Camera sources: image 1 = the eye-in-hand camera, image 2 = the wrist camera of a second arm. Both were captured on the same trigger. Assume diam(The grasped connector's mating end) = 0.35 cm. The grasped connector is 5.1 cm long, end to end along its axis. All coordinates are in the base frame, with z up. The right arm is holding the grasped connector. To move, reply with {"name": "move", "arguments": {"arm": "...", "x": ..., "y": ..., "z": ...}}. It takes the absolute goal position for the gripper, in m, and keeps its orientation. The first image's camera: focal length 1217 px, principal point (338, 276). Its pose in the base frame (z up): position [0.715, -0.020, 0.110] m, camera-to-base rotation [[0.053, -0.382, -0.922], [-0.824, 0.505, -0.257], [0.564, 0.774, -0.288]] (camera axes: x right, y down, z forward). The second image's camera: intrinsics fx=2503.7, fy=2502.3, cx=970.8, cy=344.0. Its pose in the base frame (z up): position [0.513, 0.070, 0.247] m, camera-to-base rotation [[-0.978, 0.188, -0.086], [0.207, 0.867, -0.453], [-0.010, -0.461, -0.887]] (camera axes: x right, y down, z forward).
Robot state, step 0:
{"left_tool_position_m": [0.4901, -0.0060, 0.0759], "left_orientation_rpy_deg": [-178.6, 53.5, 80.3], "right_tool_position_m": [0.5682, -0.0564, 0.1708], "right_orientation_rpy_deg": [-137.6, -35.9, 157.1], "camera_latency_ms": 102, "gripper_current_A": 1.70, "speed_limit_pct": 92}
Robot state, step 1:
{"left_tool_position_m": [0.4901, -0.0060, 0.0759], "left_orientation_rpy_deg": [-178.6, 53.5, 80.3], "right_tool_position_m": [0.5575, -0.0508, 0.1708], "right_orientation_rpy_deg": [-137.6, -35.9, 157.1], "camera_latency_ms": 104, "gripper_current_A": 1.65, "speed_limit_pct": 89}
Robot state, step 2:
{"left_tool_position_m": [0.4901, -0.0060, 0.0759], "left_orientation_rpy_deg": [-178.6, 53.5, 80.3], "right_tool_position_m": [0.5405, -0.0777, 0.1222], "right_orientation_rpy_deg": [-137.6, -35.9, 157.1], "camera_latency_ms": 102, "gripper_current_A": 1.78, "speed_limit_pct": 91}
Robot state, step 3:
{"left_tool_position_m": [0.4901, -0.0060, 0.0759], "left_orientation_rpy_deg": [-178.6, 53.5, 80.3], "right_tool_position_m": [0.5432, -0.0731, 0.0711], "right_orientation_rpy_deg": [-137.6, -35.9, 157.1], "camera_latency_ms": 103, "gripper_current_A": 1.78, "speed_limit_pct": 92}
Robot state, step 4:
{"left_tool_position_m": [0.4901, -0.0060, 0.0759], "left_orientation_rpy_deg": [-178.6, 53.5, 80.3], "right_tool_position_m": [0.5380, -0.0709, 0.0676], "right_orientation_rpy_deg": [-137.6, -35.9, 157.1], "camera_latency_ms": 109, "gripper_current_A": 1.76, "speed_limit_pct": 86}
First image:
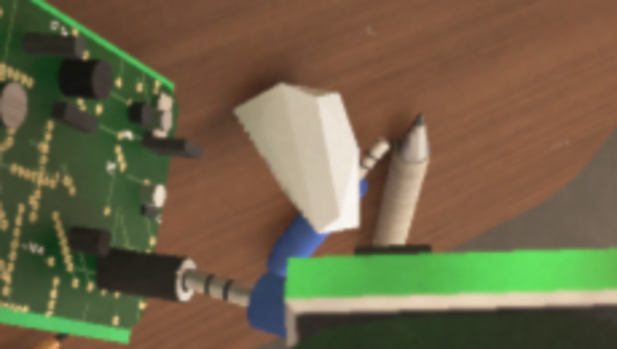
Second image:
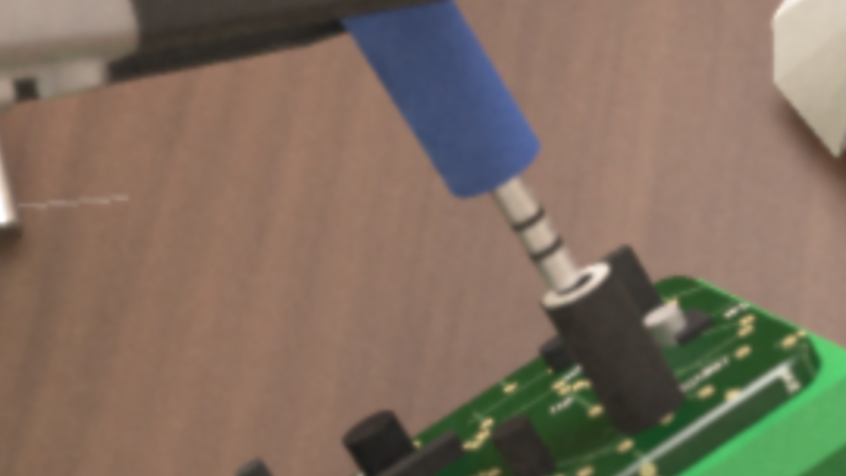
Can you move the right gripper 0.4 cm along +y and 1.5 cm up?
{"name": "move", "arguments": {"arm": "right", "x": 0.5380, "y": -0.0669, "z": 0.0826}}
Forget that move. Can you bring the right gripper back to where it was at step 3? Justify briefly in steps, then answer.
Now at [0.5380, -0.0709, 0.0676]
Move by [0.0052, -0.0022, 0.0035]
x: 0.5380 + 0.0052 = 0.5432
y: -0.0709 - 0.0022 = -0.0731
z: 0.0676 + 0.0035 = 0.0711
Answer: {"name": "move", "arguments": {"arm": "right", "x": 0.5432, "y": -0.0731, "z": 0.0711}}
